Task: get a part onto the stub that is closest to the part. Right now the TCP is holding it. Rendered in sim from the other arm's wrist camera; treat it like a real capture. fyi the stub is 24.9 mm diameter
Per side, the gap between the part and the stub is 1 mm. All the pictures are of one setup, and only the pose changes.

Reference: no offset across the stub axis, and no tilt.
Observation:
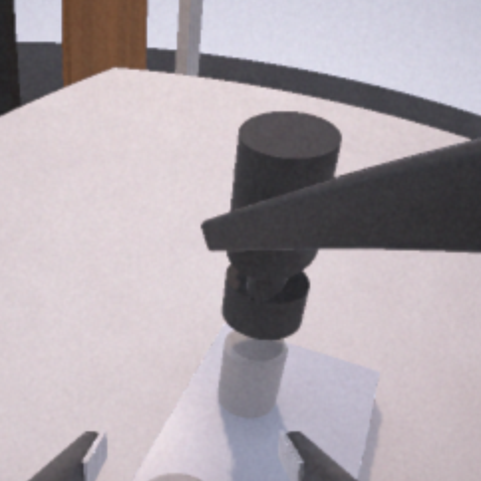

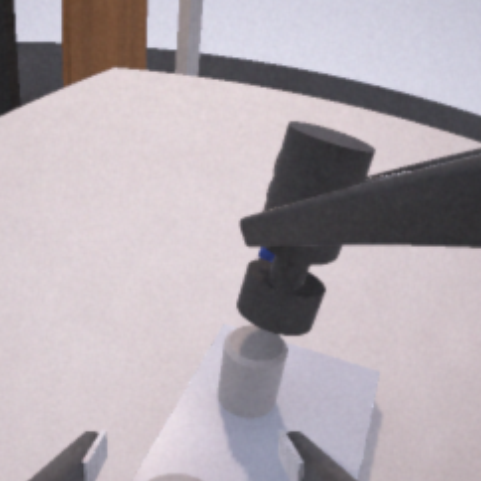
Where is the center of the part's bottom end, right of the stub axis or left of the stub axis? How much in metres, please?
Right, 0.005 m
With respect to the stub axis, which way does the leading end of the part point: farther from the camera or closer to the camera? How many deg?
Closer, 11.1°
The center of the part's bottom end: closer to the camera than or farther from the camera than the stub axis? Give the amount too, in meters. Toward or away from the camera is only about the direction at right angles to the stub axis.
Farther, 0.004 m

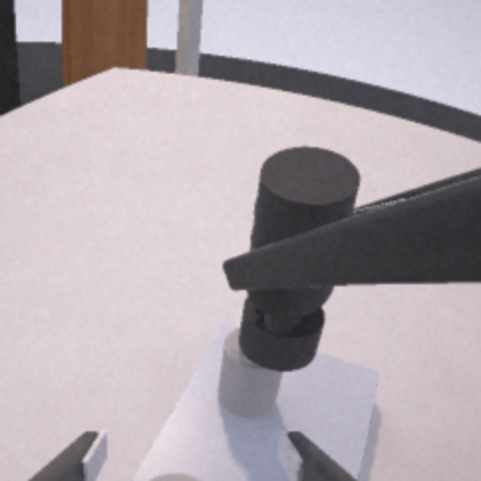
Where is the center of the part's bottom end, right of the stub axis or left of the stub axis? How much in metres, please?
Right, 0.008 m
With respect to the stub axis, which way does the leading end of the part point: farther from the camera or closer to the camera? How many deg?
0.0°
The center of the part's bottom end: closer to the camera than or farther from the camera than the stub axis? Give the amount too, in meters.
Closer, 0.002 m

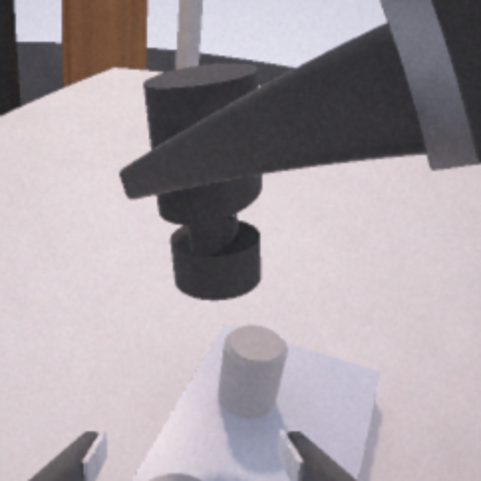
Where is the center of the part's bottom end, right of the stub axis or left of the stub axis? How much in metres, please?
Left, 0.017 m
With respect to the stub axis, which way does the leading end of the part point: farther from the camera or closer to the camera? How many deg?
Closer, 3.5°
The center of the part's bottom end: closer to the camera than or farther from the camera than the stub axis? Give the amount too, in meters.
Closer, 0.004 m

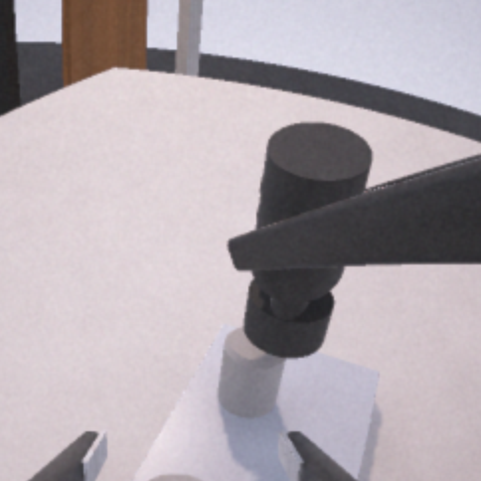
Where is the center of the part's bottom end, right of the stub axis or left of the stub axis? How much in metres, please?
Right, 0.009 m
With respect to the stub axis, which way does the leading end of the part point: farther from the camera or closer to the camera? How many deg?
Farther, 1.6°
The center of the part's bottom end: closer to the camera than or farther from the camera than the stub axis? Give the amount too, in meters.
Closer, 0.006 m

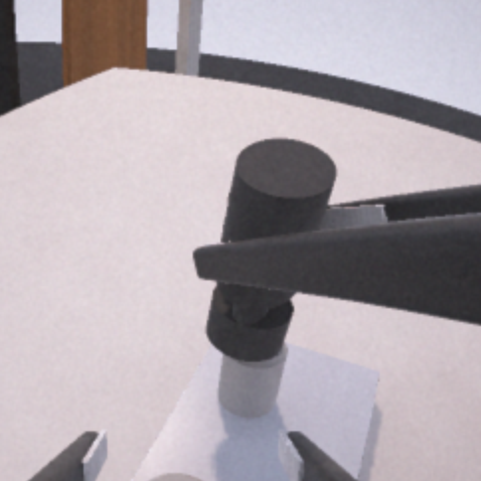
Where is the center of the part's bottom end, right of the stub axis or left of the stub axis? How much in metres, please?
Left, 0.005 m
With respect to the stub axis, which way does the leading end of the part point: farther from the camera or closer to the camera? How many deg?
Farther, 1.1°
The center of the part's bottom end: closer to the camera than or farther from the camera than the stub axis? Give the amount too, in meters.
Closer, 0.001 m

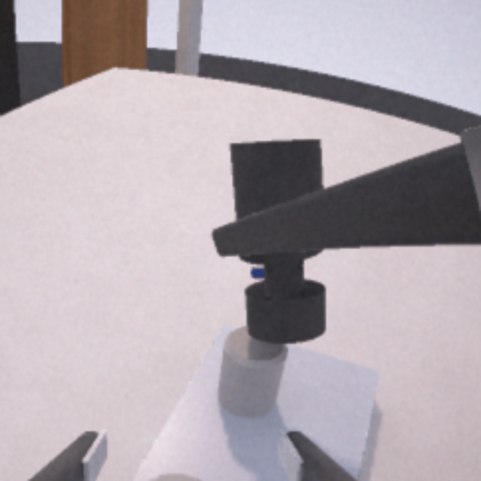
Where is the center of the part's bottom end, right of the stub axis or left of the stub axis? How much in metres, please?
Right, 0.010 m
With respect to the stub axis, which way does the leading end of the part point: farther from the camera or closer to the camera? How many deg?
Closer, 17.4°

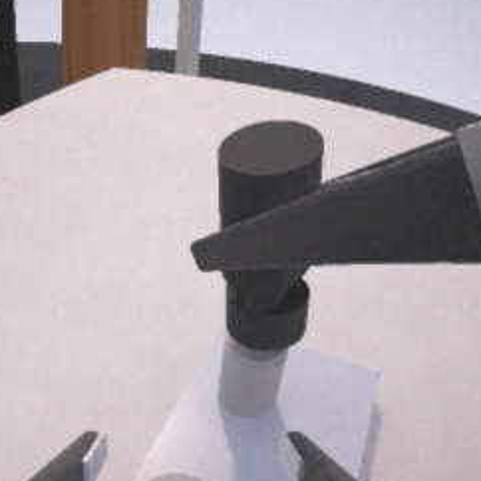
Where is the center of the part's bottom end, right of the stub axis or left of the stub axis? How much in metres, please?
Right, 0.002 m
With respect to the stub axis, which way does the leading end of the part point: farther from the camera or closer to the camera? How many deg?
Farther, 1.6°
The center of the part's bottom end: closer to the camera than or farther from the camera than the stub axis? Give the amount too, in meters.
Closer, 0.001 m
